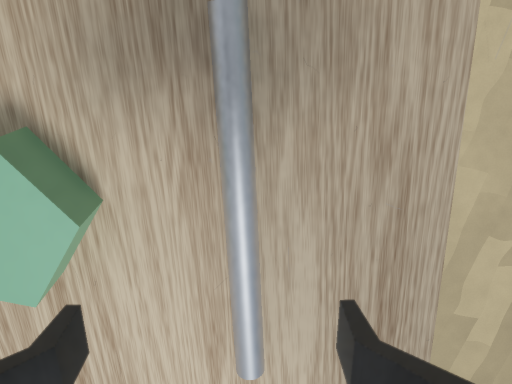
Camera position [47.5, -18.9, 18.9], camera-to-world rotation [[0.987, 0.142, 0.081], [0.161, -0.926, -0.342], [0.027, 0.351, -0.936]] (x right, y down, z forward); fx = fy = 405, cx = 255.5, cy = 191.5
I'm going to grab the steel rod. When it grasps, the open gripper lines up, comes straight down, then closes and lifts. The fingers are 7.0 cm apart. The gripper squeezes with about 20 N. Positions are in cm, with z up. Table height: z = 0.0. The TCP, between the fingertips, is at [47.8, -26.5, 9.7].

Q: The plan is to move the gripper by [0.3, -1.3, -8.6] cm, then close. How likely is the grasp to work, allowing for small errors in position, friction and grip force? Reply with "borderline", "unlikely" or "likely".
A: borderline
